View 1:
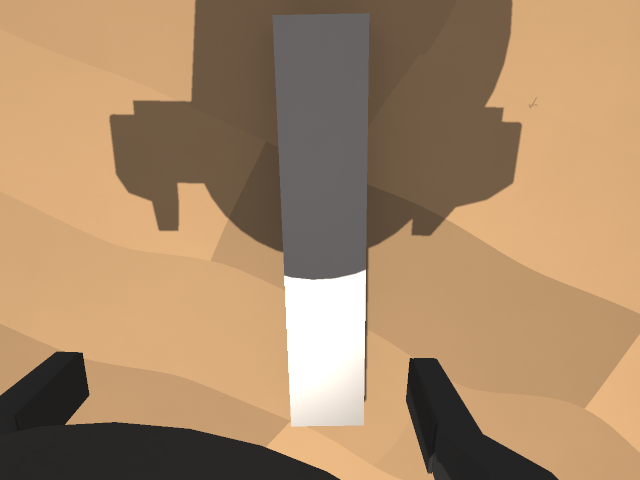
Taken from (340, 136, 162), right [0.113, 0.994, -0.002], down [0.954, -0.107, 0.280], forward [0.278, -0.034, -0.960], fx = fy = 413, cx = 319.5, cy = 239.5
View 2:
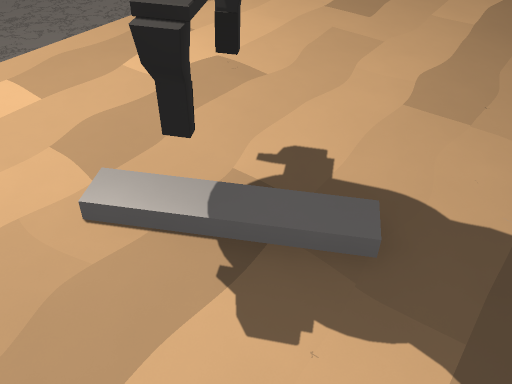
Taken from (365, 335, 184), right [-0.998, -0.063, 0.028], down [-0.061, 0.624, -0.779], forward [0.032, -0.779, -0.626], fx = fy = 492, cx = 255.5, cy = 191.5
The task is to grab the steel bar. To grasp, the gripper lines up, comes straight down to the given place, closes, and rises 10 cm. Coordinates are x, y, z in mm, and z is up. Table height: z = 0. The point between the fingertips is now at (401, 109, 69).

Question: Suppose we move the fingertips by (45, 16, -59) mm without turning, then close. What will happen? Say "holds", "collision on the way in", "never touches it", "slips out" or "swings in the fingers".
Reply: swings in the fingers

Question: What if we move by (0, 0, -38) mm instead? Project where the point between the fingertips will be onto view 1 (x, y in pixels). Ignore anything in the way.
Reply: (264, 311)

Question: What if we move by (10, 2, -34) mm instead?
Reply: (274, 341)

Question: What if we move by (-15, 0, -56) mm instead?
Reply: (266, 254)

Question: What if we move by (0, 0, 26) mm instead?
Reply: (225, 453)

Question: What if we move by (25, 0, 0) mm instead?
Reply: (261, 453)

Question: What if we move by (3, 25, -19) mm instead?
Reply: (341, 340)
